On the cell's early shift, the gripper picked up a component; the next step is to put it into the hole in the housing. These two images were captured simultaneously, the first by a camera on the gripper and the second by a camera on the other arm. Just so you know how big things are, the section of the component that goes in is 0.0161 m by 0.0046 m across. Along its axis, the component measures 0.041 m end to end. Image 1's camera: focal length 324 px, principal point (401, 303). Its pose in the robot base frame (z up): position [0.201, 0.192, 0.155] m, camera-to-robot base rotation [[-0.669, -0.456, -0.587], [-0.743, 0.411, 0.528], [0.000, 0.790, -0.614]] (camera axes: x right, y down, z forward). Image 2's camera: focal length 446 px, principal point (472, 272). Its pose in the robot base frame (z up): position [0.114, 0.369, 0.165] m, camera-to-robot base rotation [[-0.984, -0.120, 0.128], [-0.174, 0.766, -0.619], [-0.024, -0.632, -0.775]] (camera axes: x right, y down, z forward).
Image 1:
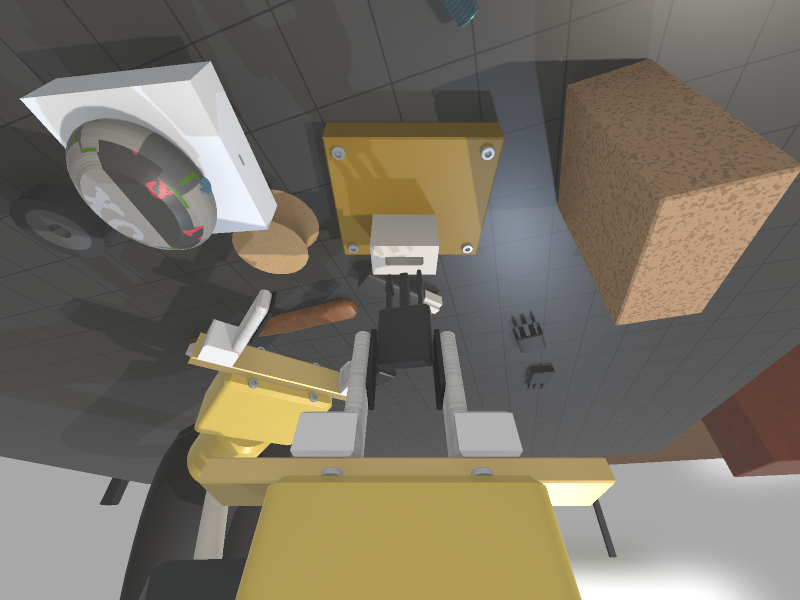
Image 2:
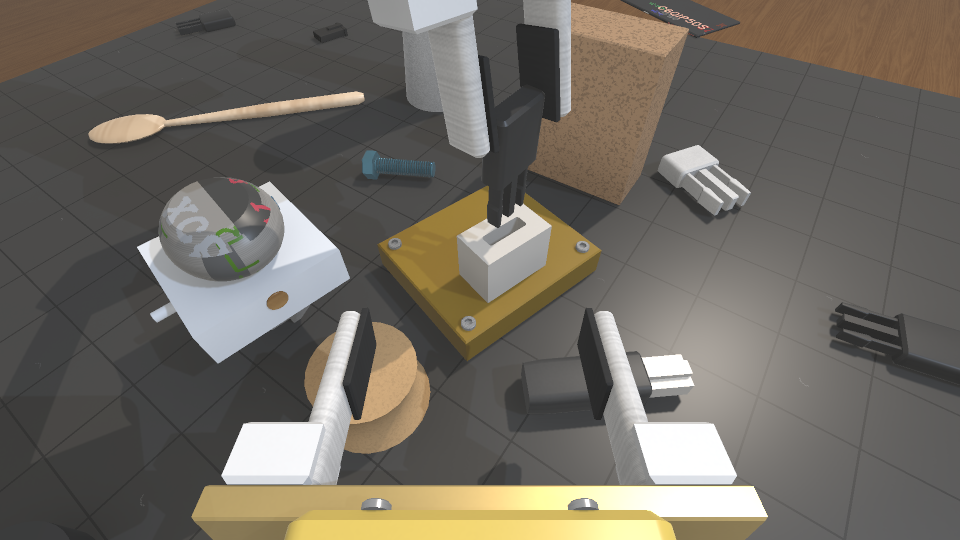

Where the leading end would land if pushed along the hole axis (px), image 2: (504, 230)
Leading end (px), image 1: (404, 275)
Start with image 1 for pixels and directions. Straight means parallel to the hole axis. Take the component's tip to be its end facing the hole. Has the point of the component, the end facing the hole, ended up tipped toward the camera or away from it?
Toward the camera
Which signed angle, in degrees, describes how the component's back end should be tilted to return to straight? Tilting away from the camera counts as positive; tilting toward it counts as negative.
-2.8°
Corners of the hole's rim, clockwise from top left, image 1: (385, 256), (423, 256), (423, 265), (385, 265)
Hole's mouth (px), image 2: (504, 230)
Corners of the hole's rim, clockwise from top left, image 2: (481, 237), (517, 216), (527, 224), (490, 246)
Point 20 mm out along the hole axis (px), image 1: (404, 296)
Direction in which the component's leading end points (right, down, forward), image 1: [0.00, -0.82, 0.57]
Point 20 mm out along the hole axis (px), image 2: (506, 186)
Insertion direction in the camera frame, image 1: [0.00, -0.79, 0.61]
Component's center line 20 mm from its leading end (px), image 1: (404, 315)
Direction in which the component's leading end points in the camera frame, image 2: [-0.01, 0.60, 0.80]
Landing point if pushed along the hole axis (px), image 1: (404, 261)
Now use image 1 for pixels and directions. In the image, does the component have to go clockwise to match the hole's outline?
Yes.
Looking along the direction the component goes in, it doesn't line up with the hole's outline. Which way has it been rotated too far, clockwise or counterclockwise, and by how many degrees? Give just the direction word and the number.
counterclockwise 13.5
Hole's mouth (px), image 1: (404, 261)
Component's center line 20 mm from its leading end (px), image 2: (509, 165)
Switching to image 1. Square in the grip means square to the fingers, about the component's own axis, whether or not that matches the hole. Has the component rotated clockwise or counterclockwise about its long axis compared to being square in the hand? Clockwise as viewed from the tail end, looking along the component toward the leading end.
Counterclockwise
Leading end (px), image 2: (505, 212)
